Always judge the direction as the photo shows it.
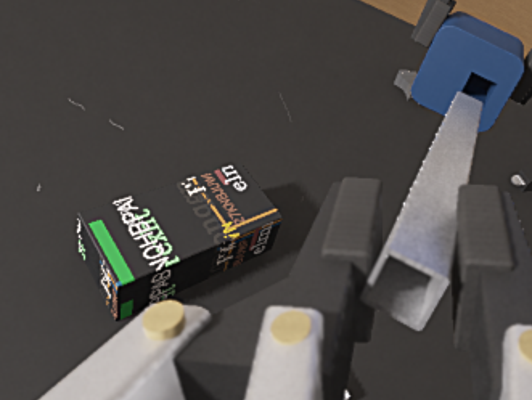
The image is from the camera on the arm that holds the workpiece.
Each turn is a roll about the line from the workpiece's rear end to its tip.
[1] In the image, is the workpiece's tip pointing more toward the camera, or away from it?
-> Away

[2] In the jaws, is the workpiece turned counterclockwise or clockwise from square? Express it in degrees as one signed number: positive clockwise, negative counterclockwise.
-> 22
